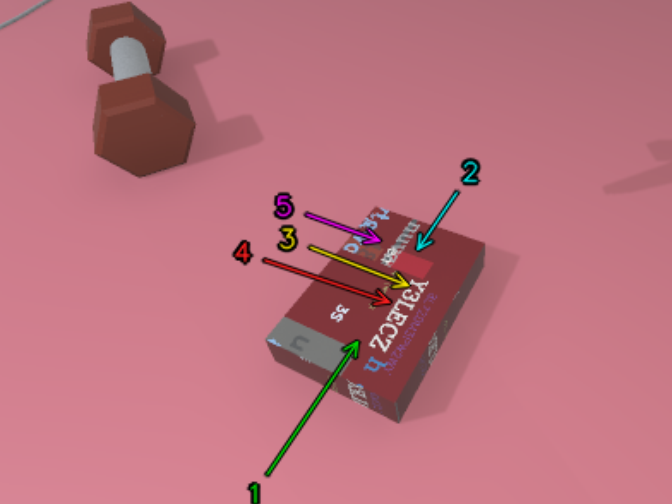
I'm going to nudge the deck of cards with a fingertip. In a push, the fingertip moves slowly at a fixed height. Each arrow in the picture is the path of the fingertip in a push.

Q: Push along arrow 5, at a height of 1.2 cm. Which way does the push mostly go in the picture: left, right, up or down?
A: right

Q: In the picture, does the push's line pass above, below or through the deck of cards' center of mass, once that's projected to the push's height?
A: Above it

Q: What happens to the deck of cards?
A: It slides, and turns clockwise by about 15° (seen from above).
